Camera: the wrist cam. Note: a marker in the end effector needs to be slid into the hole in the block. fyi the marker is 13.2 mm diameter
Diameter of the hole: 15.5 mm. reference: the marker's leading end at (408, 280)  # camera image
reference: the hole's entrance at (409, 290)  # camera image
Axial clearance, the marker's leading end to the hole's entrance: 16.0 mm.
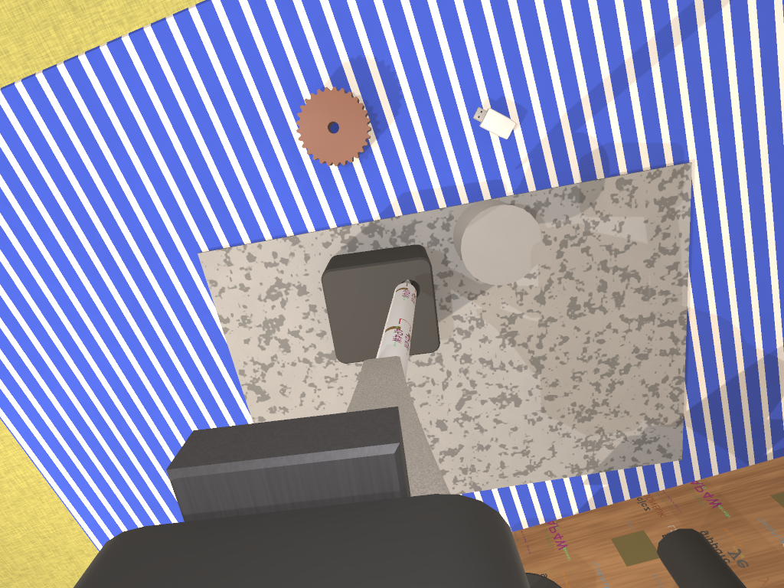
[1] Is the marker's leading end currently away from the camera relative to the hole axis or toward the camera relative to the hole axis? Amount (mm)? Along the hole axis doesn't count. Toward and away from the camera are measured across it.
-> toward, 12.1 mm
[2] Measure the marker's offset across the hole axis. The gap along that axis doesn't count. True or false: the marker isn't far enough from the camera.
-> True
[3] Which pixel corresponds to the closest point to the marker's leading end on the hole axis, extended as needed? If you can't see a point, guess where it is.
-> (410, 297)
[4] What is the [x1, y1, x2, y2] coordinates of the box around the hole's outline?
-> [398, 279, 420, 300]
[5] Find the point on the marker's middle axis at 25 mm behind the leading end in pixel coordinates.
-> (405, 292)
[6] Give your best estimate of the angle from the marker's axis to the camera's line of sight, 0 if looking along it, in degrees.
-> 17 degrees
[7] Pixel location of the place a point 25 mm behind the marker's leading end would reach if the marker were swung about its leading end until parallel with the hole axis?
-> (410, 292)
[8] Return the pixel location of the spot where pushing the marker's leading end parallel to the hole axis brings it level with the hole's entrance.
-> (406, 273)
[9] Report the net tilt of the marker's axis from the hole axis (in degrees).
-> 6 degrees
